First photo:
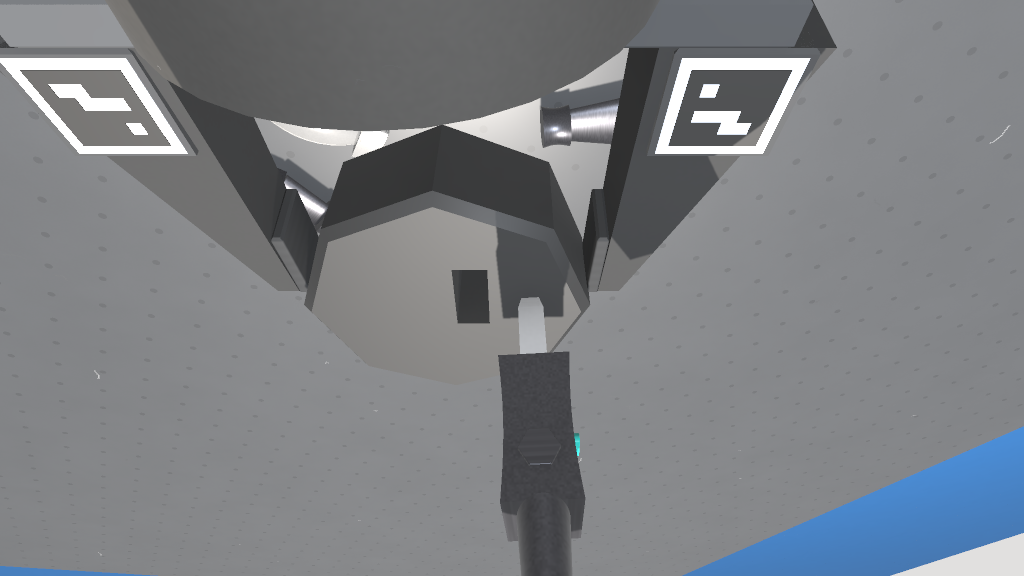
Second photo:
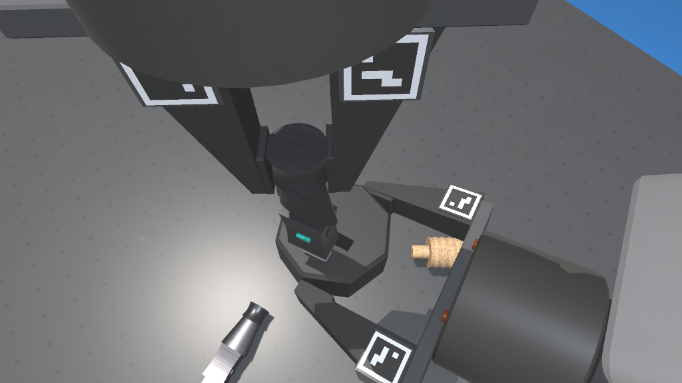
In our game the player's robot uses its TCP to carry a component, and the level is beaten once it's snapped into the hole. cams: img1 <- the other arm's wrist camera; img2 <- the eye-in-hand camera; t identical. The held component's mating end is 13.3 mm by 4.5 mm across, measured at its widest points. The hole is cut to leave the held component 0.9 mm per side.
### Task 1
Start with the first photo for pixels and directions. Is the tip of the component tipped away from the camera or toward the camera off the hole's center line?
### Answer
toward
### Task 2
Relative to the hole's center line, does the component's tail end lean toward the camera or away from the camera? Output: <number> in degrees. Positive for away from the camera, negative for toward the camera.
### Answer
1.9
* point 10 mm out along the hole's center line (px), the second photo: (336, 228)
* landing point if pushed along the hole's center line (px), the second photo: (316, 254)
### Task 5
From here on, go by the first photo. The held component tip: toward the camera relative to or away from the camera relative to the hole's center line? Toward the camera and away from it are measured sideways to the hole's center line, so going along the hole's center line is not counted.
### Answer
away
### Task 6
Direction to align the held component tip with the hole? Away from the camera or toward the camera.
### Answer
toward
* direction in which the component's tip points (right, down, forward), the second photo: [0.02, 0.54, 0.84]
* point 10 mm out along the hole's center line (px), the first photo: (468, 341)
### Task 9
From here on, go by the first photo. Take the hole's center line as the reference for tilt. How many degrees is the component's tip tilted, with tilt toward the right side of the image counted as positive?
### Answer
-1.6°
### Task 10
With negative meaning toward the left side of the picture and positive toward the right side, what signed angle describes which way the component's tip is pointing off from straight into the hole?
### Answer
-1.6°
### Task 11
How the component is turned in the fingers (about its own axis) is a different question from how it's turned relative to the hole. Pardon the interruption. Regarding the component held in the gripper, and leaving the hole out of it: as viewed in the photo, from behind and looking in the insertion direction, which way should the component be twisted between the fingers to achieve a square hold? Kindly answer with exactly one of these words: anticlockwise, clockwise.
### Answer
anticlockwise
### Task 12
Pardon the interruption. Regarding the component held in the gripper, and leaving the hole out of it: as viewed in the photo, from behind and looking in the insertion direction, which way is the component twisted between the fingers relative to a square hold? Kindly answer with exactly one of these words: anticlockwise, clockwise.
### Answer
clockwise
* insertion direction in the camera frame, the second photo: [-0.02, 0.54, 0.84]
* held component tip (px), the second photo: (316, 253)
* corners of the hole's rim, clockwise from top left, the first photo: (451, 270), (487, 270), (489, 323), (457, 323)
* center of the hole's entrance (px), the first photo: (471, 298)
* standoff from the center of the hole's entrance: 0.6 mm
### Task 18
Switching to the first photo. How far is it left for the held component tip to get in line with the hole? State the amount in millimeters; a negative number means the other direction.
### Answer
11.2
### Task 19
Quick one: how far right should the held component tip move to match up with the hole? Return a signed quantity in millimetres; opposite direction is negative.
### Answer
-11.2
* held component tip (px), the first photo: (530, 313)
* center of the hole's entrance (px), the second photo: (336, 238)
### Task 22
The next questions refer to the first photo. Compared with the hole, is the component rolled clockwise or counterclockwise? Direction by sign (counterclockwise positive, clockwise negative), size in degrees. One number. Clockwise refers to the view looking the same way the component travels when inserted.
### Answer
3.3
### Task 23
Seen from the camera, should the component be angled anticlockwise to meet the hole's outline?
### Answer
No
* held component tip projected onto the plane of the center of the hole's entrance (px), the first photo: (530, 311)
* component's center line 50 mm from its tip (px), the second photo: (305, 193)
